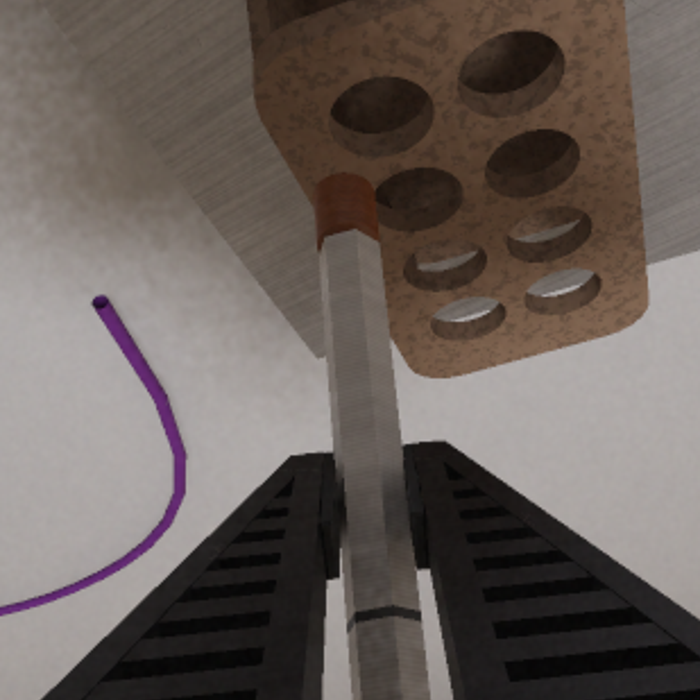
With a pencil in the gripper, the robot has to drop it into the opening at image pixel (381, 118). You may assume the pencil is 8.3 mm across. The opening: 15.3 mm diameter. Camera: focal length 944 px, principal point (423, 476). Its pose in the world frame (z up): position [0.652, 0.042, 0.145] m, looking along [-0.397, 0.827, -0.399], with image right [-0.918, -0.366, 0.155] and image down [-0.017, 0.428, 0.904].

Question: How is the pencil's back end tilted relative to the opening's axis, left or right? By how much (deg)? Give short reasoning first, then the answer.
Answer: Leading end at (343, 189)
50 mm back along its center line: (375, 527)
If it were straight, that would be at (396, 533)
The difference has a component of 19.4 px left
At about 8.9 px/mm, that's 19.4 / 8.9 = 2.2 mm
Its back end leans asin(2.2 / 50) = 3° that way, so its leading end points right
Final answer: 3° left
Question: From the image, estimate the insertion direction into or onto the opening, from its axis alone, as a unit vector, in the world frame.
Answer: [0.00, 0.00, -1.00]
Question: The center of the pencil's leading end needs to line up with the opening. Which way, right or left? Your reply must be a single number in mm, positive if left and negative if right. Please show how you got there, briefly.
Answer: Leading end at (343, 189), opening at (381, 118)
Gap along the axis ≈ 14.2 mm
Pushed straight in, it lands at (331, 111)
Its miss has a component of 48.6 px left
Scale that way ≈ 7.03 px/mm
Offset = 48.6 / 7.03 = 6.9 mm
Final answer: -6.9
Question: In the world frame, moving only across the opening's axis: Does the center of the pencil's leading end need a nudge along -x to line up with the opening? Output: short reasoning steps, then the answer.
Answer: Move right ≈ 6.9 mm, along [-0.90, -0.43, 0.00]
Move to the far side ≈ 3.0 mm, along [-0.43, 0.90, 0.00]
x: 6.9 × -0.9 + 3.0 × -0.43 = -7.5 mm
Final answer: Yes
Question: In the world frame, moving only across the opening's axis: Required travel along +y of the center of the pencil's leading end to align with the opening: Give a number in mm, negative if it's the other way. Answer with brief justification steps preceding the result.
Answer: Move right ≈ 6.9 mm, along [-0.90, -0.43, 0.00]
Move to the far side ≈ 3.0 mm, along [-0.43, 0.90, 0.00]
y: 6.9 × -0.43 + 3.0 × 0.9 = -0.3 mm
Final answer: -0.3
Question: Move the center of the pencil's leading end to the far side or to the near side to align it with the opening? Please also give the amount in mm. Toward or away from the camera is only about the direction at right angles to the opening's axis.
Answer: 3.0 mm to the far side
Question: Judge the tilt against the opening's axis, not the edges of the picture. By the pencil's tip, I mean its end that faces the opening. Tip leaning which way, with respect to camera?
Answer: Away from the camera.
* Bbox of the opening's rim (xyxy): [328, 76, 433, 157]
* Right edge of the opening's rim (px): (434, 110)
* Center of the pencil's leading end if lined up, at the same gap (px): (395, 196)
